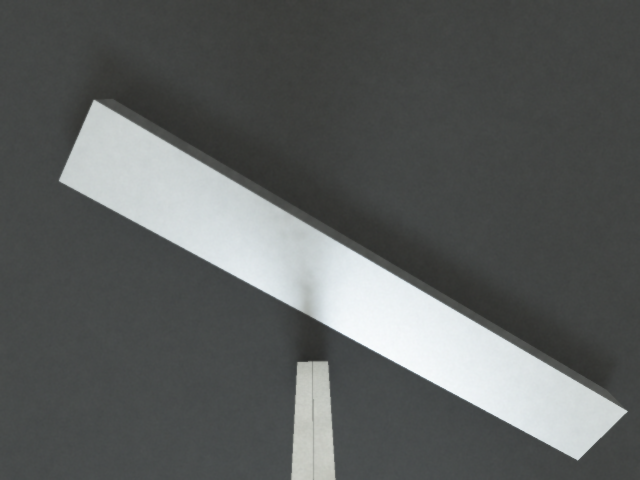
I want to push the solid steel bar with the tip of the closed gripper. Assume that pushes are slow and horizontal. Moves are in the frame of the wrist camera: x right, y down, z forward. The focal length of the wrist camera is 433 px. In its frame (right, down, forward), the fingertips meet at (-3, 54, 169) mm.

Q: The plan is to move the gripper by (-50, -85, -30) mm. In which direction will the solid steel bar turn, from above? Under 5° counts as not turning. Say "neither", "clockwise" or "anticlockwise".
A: clockwise
